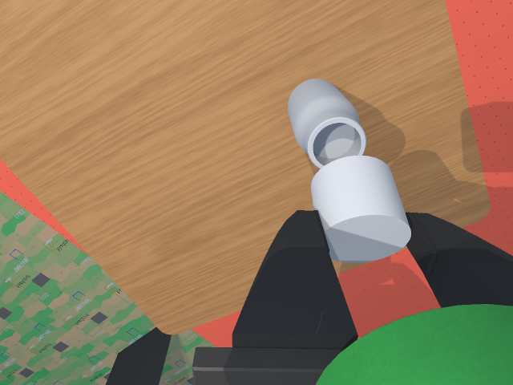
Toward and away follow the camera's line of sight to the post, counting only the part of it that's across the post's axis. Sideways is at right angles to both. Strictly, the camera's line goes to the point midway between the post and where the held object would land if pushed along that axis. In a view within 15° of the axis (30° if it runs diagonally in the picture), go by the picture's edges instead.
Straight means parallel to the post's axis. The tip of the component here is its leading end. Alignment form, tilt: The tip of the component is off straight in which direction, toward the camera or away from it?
The tip is off straight by 19° toward the camera.

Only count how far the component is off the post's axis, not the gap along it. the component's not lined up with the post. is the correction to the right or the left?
to the right

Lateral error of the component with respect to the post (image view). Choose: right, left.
Left

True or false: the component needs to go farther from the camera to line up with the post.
False

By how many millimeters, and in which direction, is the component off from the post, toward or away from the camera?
3 mm away from the camera

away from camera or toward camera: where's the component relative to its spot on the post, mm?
away from camera, 3 mm

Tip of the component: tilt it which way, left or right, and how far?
11° to the left
